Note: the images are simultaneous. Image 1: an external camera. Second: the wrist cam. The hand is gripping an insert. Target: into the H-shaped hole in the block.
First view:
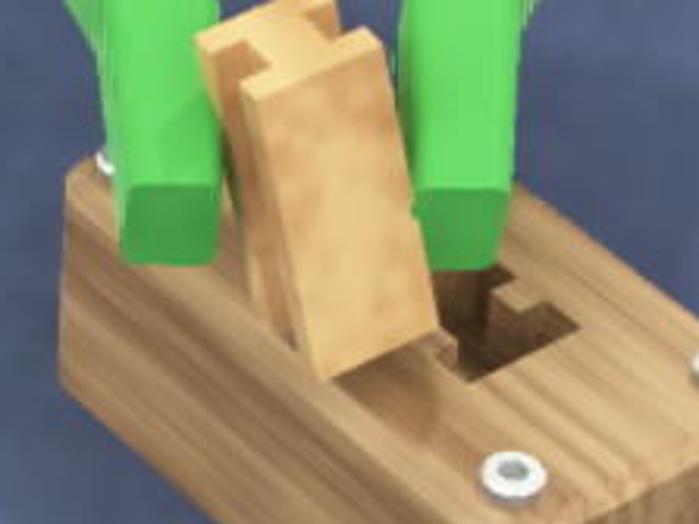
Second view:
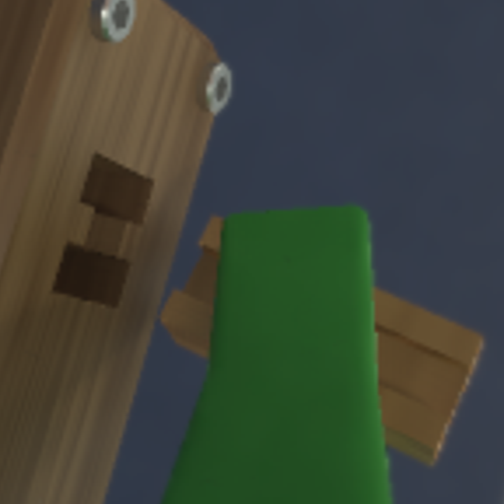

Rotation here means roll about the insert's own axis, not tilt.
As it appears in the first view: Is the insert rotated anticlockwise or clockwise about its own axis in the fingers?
anticlockwise
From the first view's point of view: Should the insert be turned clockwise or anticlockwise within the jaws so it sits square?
clockwise
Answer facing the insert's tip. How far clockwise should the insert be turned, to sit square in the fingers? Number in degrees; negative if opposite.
-24
